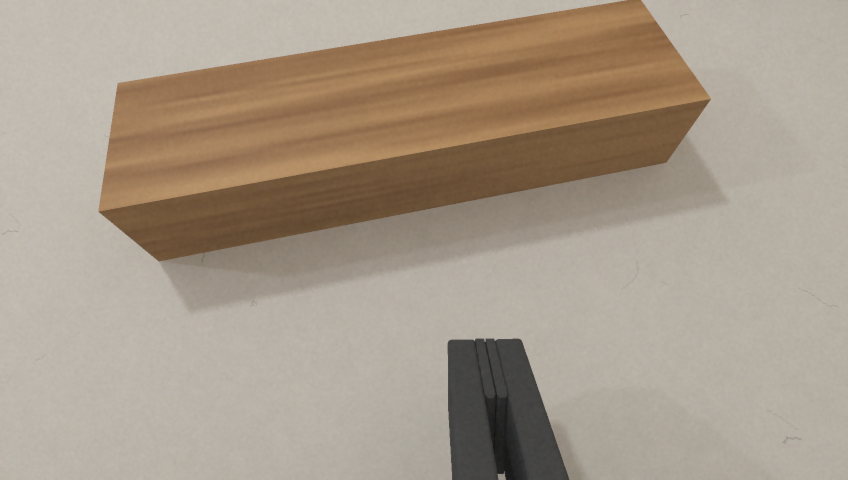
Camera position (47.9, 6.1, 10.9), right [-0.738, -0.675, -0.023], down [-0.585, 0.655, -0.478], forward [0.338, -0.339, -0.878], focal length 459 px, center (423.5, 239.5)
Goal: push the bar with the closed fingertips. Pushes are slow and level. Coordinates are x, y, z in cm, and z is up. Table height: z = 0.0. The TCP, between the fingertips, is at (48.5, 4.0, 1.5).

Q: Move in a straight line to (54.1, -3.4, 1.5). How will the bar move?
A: It slides, and turns counterclockwise by about 30° (seen from above).

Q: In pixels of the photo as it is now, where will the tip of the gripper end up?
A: (495, 57)

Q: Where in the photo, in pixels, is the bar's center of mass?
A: (407, 125)

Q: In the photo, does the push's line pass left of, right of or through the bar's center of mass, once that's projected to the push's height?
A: Right of it

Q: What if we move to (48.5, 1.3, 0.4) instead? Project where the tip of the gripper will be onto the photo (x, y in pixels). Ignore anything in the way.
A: (548, 301)

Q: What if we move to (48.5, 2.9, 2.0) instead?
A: (520, 327)
